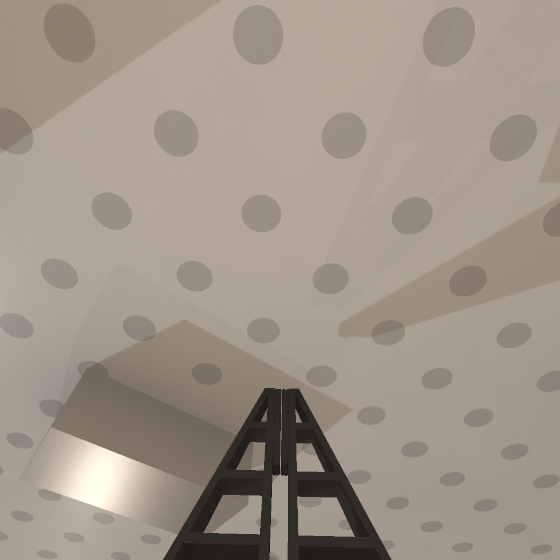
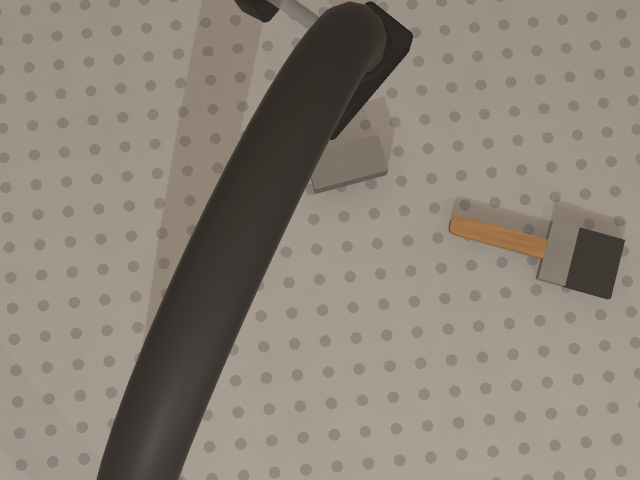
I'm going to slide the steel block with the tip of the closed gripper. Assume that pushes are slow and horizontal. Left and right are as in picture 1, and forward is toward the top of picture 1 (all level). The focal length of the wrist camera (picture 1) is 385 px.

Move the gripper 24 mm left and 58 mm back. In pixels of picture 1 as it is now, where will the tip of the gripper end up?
(222, 493)

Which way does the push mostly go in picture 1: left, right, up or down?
down

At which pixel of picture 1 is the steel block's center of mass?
(146, 459)

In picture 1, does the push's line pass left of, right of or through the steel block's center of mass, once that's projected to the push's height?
Right of it

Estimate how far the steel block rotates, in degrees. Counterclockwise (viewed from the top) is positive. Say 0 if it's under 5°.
-28

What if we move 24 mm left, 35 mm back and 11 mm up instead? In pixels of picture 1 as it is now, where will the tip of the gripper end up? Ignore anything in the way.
(212, 488)

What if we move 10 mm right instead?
(313, 394)
